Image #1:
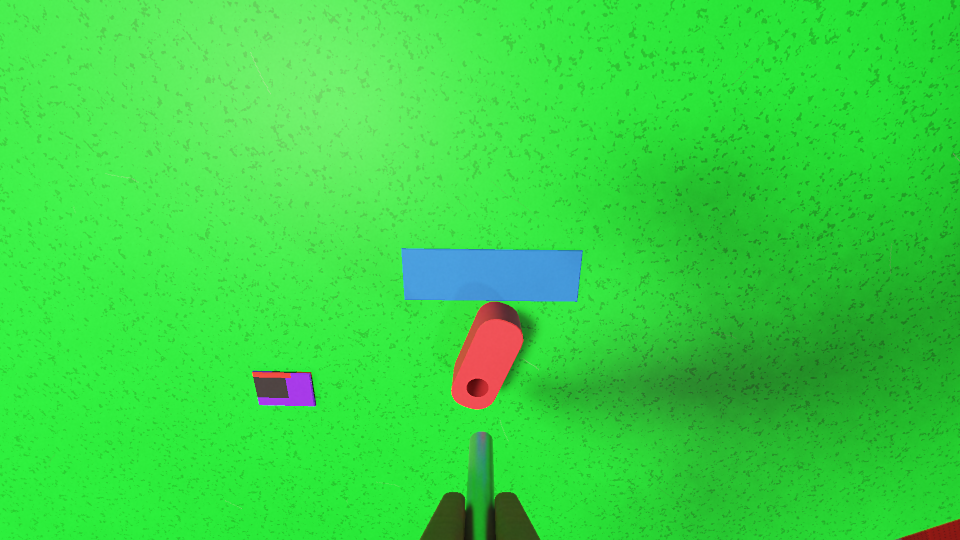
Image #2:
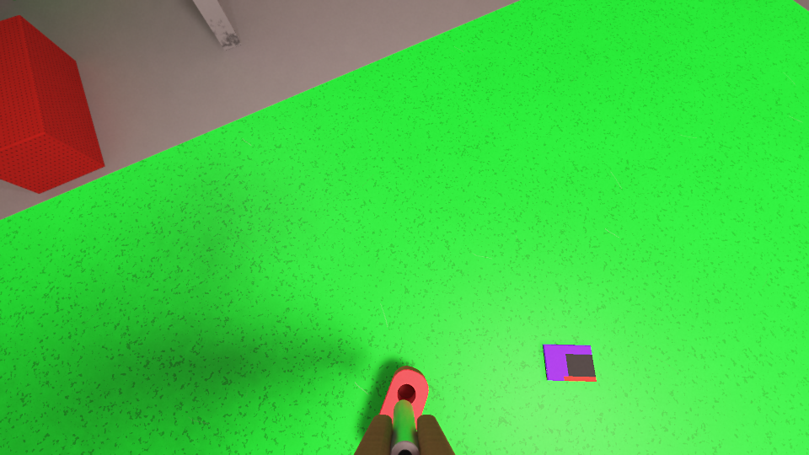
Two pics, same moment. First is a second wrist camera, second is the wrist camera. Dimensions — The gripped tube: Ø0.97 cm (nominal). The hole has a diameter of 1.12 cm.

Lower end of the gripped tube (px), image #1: [481, 441]
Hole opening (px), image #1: [477, 387]
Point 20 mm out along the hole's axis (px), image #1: [477, 416]
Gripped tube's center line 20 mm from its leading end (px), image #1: [480, 483]
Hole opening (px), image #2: [406, 394]
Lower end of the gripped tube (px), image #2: [403, 411]
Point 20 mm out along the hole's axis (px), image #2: [406, 401]
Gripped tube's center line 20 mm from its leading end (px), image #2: [403, 424]
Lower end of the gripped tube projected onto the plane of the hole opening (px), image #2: [403, 396]
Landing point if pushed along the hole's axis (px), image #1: [481, 386]
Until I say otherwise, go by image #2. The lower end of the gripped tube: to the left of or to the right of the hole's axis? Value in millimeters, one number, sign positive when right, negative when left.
-2
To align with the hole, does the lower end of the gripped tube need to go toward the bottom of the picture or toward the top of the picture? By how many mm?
1 mm up
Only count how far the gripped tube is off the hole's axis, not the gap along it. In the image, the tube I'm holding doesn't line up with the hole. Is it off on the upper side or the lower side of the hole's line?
lower
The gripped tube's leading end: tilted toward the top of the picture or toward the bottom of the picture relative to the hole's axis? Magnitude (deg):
2° up
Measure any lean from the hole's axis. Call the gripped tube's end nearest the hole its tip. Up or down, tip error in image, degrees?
Up 2°
